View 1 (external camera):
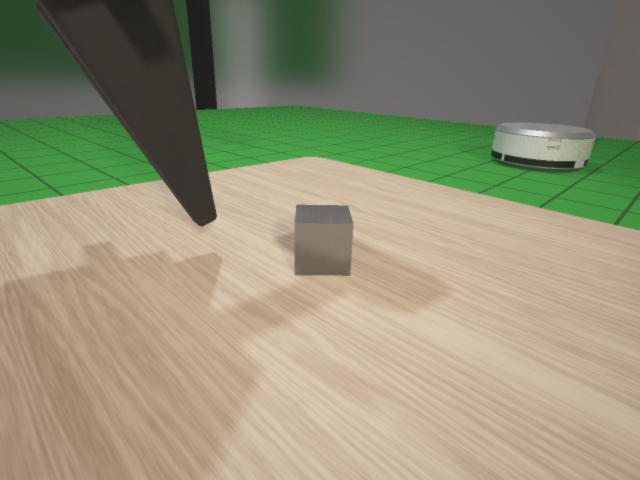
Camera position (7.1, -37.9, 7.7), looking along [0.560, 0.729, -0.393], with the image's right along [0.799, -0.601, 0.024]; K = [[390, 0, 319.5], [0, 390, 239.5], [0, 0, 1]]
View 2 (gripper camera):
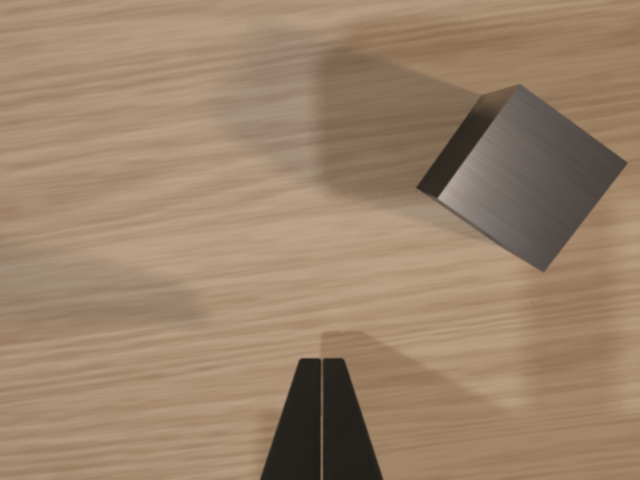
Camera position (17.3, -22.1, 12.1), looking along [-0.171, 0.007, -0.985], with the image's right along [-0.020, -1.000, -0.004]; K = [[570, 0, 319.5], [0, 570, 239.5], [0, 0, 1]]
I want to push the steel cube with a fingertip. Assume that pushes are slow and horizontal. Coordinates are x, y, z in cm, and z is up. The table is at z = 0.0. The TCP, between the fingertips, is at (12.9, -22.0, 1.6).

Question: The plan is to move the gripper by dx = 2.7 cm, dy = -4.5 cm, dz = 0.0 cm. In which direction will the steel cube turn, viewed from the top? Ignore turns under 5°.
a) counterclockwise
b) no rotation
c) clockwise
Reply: a
